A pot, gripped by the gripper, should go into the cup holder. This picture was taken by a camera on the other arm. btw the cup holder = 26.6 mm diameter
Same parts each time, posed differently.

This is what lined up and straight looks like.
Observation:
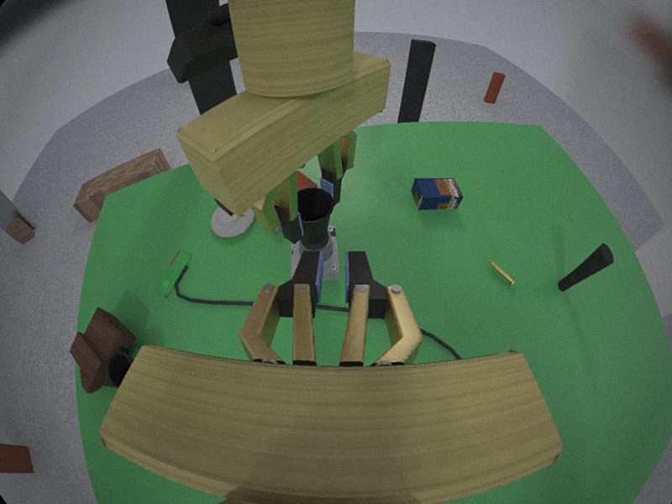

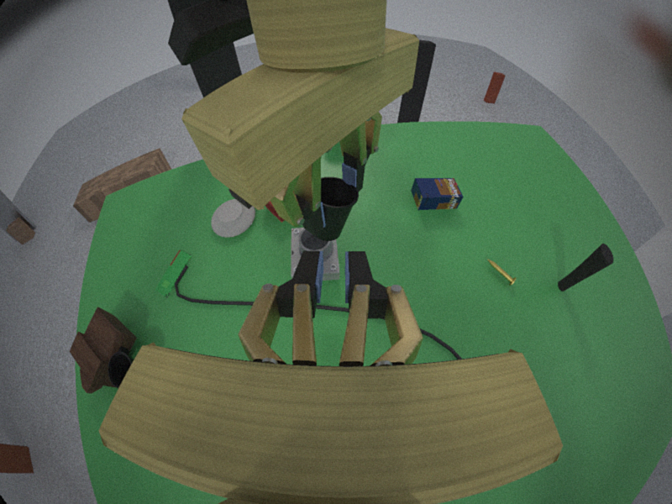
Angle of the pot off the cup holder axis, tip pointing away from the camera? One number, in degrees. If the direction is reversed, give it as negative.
-9
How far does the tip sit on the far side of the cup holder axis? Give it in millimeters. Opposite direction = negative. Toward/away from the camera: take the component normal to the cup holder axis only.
-11
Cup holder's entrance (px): (314, 237)
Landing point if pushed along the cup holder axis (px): (327, 246)
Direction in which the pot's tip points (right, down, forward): [-0.15, 0.64, 0.76]

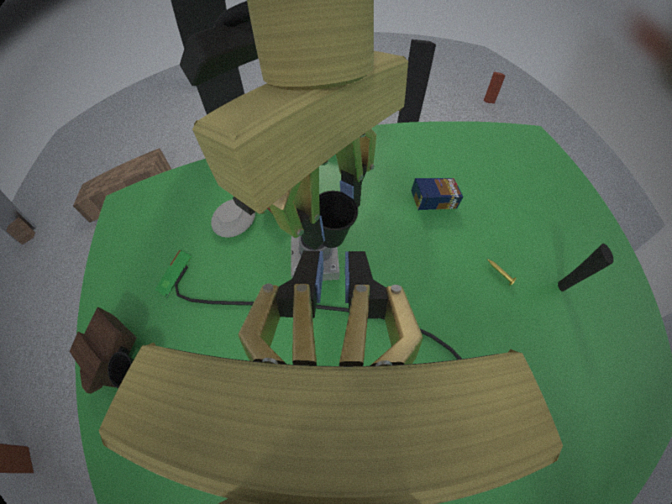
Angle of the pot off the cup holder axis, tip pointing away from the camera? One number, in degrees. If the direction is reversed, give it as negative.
4
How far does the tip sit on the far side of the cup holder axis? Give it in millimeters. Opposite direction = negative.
-7
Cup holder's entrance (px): (314, 237)
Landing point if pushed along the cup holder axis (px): (331, 243)
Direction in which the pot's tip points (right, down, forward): [-0.07, 0.44, 0.90]

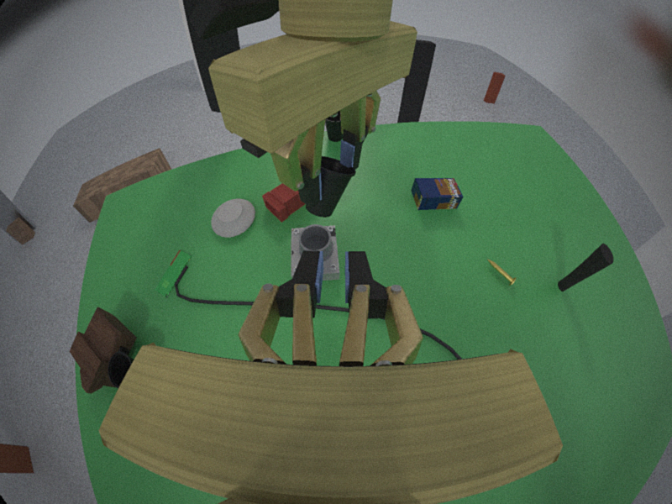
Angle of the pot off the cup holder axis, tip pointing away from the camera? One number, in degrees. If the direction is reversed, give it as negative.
-22
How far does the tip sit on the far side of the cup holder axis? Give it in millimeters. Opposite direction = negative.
6
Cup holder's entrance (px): (314, 237)
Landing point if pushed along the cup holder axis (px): (320, 232)
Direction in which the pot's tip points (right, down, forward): [-0.31, 0.77, 0.56]

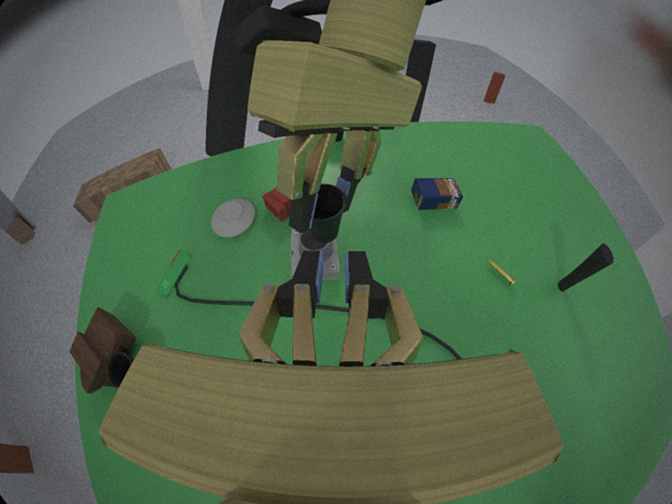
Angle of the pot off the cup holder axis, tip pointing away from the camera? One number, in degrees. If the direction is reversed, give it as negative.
0
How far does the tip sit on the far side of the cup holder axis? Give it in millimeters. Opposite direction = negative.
-5
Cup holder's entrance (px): (314, 237)
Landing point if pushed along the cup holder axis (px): (325, 241)
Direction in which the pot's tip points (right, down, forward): [0.01, 0.50, 0.87]

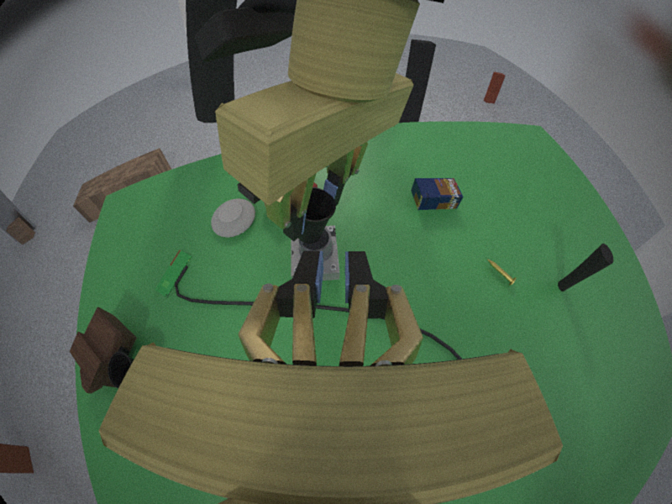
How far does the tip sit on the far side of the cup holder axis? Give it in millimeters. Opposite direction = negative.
3
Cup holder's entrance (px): (314, 237)
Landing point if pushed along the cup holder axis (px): (309, 236)
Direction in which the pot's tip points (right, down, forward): [-0.19, 0.51, 0.84]

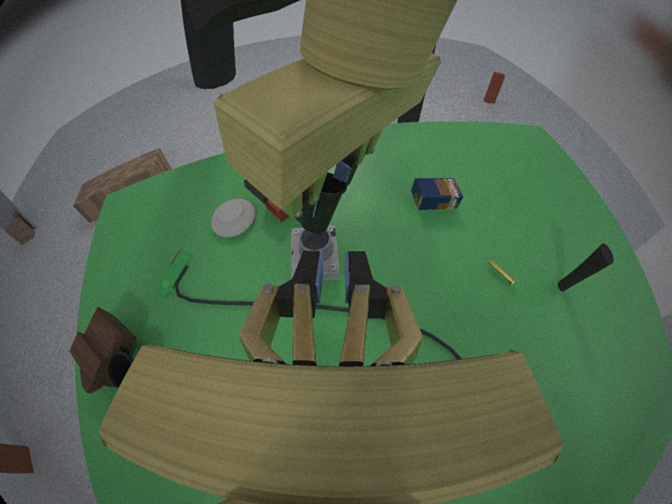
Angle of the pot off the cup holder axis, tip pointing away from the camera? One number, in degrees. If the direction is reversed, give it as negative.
-16
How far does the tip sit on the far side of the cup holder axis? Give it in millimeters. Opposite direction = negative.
-3
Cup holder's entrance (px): (314, 237)
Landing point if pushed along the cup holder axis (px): (316, 240)
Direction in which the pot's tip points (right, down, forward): [-0.22, 0.72, 0.66]

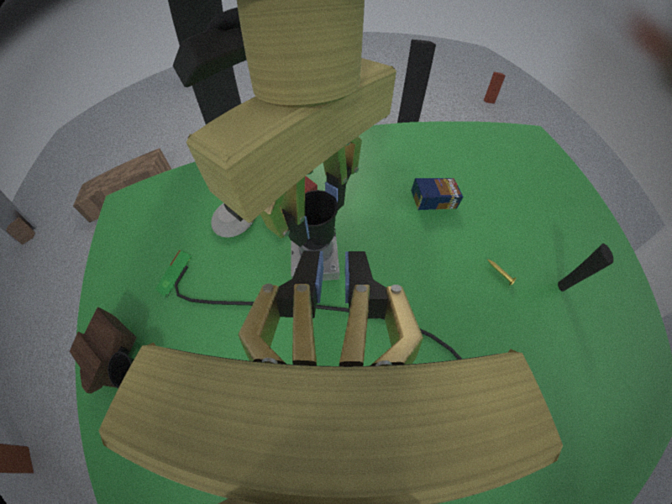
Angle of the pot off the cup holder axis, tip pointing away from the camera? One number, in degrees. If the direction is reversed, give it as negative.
1
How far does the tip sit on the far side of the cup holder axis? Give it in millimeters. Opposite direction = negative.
1
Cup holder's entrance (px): (314, 237)
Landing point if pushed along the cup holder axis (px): (322, 236)
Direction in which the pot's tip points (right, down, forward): [0.07, 0.47, 0.88]
